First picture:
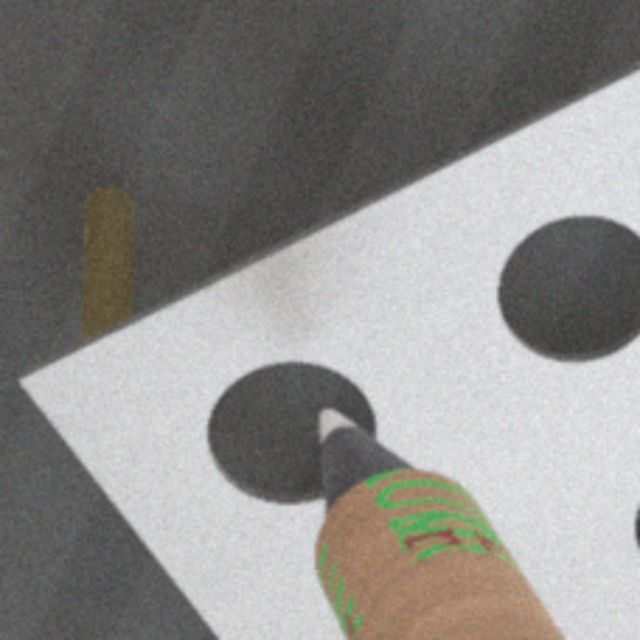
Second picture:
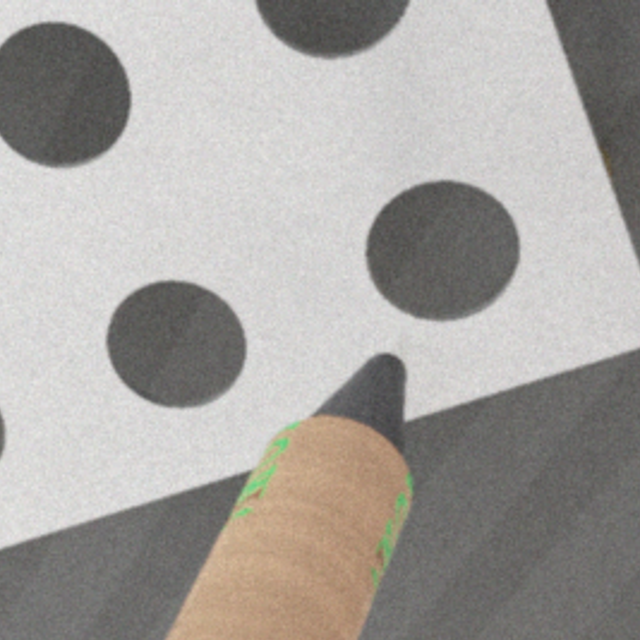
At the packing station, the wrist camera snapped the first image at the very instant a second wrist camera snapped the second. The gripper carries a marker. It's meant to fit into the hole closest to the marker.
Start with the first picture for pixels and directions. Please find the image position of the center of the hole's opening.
[293, 434]
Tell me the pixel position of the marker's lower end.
[328, 416]
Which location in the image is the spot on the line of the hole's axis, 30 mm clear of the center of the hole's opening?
[313, 603]
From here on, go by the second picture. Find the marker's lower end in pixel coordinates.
[401, 337]
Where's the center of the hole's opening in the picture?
[442, 252]
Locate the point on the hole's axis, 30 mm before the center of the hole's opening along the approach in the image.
[427, 377]
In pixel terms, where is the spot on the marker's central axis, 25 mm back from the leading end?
[343, 464]
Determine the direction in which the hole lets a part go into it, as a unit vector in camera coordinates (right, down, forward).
[0.24, -0.53, 0.81]
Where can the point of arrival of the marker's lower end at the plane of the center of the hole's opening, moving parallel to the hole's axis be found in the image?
[406, 304]
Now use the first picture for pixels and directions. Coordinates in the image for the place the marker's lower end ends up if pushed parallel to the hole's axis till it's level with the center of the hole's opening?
[322, 374]
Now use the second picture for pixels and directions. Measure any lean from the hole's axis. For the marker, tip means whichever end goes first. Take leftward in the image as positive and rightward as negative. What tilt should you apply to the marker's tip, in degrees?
9°
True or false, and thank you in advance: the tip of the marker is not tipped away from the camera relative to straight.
True
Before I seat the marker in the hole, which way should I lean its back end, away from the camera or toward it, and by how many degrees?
Toward the camera, by 5 degrees.
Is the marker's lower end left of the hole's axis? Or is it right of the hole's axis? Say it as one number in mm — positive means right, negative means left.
-3.1
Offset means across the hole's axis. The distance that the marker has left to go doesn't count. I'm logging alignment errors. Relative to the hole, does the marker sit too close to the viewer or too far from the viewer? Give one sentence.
It sits too far from the viewer.
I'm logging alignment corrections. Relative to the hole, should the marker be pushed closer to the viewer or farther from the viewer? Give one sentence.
It should be pushed closer to the viewer.
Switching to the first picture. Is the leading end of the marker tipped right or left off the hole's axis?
Left
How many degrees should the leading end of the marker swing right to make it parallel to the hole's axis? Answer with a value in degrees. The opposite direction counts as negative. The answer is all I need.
+9
